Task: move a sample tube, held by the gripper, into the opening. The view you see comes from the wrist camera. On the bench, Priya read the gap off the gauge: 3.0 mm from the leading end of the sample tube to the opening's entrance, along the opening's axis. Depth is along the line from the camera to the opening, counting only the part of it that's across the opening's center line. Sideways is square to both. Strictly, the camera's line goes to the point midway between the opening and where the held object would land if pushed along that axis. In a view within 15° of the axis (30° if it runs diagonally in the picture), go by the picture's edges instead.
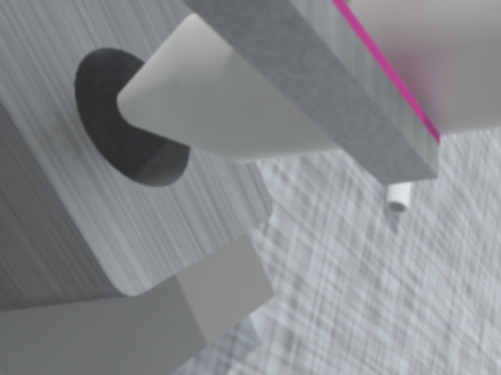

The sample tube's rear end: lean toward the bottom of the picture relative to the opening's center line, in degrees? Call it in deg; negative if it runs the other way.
4
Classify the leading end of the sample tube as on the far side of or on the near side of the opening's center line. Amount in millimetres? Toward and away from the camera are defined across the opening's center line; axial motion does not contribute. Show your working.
Tip at (130, 108), opening at (137, 120)
Gap along the axis ≈ 3.0 mm
Pushed straight in, it lands at (120, 111)
Its miss has a component of 11.7 px to the near side
Scale that way ≈ 3.76 px/mm
Offset = 11.7 / 3.76 = 3.1 mm
=> near side, 3.1 mm
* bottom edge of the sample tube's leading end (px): (138, 125)
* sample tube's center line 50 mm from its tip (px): (355, 68)
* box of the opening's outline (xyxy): [74, 47, 189, 186]
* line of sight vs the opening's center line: 43 degrees
